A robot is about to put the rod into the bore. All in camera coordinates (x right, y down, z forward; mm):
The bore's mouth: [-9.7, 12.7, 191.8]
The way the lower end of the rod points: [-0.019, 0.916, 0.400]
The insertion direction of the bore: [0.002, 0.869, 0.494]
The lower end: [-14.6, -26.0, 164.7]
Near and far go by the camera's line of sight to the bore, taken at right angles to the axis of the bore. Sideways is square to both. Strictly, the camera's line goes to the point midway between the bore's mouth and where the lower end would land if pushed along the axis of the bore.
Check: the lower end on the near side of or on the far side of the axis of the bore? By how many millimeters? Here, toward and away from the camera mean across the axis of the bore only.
4.1 mm to the near side
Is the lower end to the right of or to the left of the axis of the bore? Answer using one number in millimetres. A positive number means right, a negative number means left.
-5.1
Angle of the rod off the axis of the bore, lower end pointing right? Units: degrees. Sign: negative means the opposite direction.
-2
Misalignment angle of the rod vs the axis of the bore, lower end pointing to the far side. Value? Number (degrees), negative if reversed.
-6
